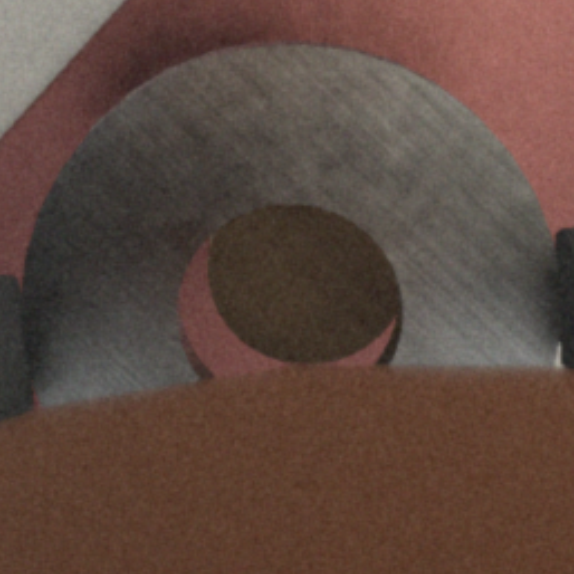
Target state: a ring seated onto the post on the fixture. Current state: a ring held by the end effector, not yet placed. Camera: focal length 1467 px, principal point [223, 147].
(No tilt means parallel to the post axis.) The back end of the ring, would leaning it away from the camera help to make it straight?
Yes
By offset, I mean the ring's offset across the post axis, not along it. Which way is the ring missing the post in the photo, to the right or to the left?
It's missing it to the left.
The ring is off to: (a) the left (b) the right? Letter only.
a
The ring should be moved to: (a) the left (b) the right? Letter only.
b
